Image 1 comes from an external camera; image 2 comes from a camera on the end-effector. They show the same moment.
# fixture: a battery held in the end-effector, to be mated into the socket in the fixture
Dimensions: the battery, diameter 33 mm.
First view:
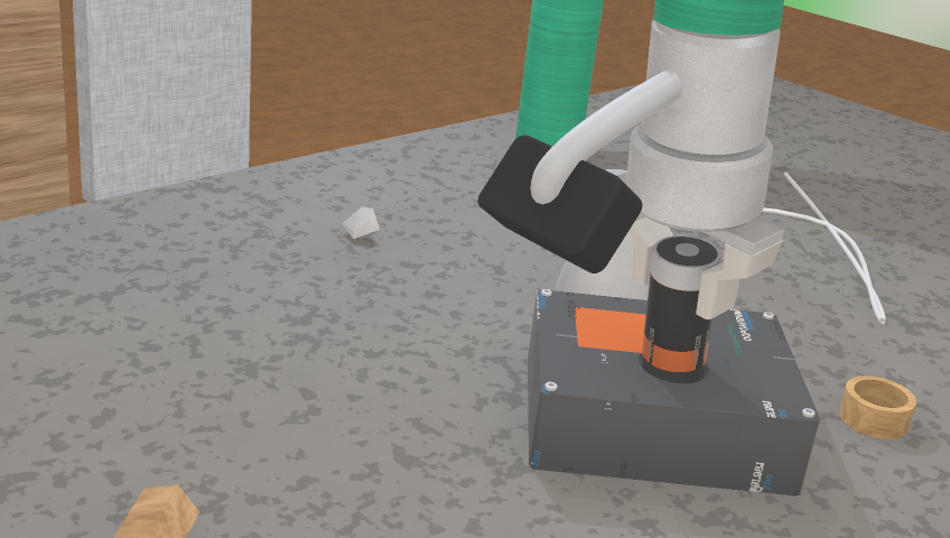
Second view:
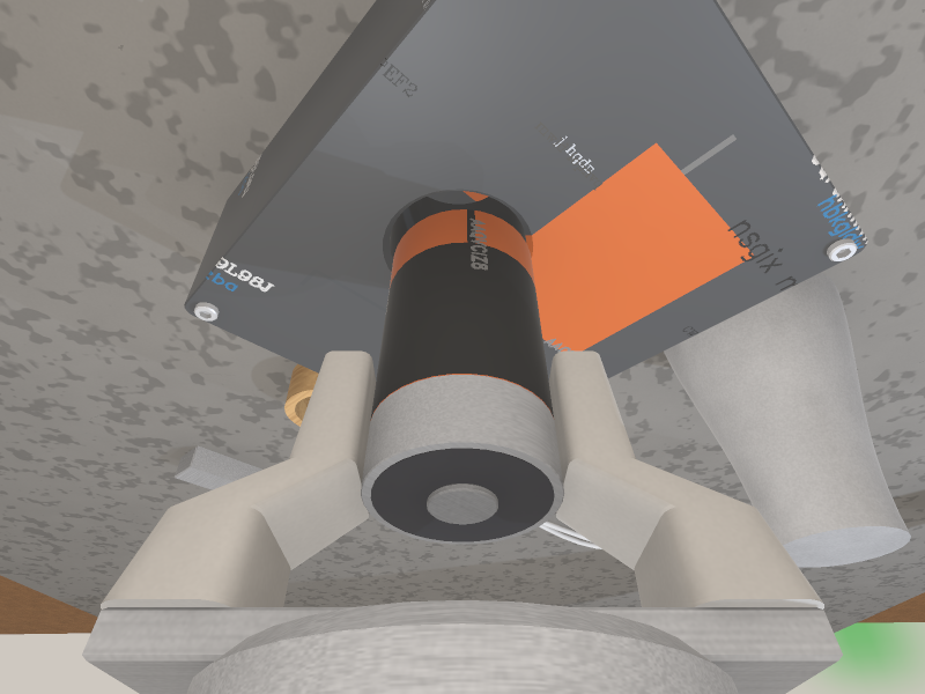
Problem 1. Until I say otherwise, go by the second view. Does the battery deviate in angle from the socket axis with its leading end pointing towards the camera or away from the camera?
Away
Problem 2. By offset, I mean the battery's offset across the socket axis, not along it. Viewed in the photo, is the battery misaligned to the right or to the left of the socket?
Right
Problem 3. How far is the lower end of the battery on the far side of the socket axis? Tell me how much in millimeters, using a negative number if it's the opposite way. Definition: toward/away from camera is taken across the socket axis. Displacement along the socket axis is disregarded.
0
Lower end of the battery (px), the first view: (674, 354)
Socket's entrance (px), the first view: (673, 364)
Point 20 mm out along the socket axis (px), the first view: (680, 331)
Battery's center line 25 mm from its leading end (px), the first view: (679, 313)
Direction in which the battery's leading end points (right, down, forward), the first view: [-0.02, 0.87, 0.50]
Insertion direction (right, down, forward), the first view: [-0.10, 0.90, 0.43]
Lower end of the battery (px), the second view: (462, 268)
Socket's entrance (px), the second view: (457, 252)
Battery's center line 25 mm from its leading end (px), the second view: (462, 343)
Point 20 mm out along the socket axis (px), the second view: (457, 313)
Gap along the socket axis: 6 mm
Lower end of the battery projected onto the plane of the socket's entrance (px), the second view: (462, 252)
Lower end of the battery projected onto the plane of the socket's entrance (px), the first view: (672, 363)
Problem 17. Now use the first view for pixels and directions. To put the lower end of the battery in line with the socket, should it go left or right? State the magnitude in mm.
1 mm right
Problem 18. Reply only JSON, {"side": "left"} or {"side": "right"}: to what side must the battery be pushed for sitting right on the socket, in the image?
{"side": "right"}
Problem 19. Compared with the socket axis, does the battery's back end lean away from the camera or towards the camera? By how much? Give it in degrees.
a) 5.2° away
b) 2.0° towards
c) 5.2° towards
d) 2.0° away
c
